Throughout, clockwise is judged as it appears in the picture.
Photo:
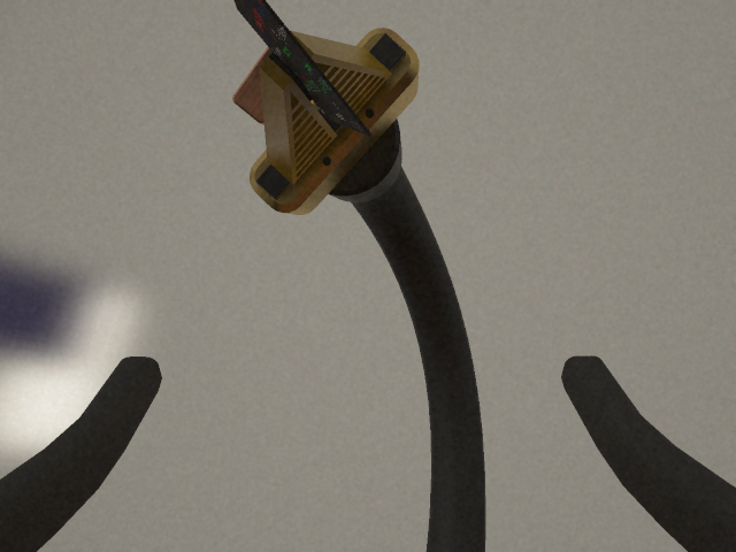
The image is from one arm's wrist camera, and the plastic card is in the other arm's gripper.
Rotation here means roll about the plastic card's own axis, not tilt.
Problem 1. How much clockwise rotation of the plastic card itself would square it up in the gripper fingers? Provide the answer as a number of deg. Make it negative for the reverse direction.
-6
